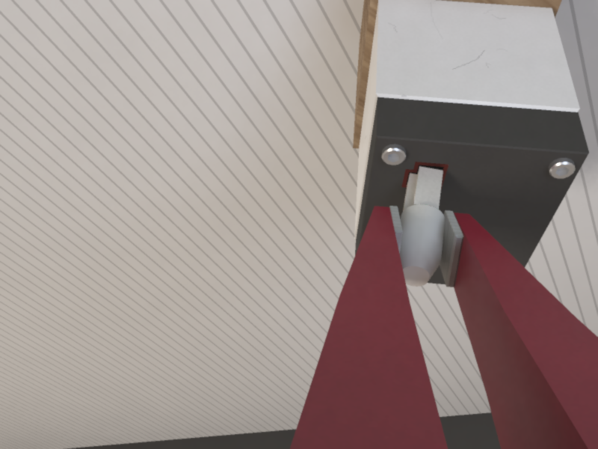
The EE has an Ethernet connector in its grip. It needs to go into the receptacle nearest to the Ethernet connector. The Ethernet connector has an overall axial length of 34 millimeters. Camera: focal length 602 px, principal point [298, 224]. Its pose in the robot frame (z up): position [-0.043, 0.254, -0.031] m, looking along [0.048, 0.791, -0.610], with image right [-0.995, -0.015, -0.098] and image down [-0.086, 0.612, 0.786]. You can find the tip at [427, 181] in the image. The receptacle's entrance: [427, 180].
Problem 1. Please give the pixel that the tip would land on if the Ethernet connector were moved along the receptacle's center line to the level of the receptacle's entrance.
[427, 179]
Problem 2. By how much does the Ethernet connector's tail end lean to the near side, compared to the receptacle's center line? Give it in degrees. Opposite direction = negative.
3
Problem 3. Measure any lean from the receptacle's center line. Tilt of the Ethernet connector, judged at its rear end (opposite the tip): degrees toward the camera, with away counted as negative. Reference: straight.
3°
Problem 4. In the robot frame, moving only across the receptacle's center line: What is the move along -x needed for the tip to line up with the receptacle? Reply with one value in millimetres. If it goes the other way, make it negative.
0
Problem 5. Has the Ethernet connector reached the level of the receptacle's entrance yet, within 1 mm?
yes
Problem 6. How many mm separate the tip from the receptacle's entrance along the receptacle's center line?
1 mm
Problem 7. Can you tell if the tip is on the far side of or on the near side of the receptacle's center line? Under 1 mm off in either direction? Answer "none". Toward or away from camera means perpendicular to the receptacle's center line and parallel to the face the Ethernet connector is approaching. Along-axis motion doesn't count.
none
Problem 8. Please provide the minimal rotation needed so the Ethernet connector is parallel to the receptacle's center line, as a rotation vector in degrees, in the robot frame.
[-1, -8, 0]
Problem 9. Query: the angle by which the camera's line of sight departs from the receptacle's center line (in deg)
48
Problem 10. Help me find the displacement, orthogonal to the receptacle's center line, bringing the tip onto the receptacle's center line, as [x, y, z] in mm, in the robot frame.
[0.0, 0.2, 0.0]
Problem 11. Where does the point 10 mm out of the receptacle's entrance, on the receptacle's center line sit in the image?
[428, 206]
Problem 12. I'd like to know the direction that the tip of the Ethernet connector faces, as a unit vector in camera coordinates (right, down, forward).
[0.23, -0.75, 0.62]
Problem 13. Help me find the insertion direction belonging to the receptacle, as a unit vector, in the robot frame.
[0.00, 0.00, -1.00]
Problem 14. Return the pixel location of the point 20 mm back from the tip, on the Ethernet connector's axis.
[420, 234]
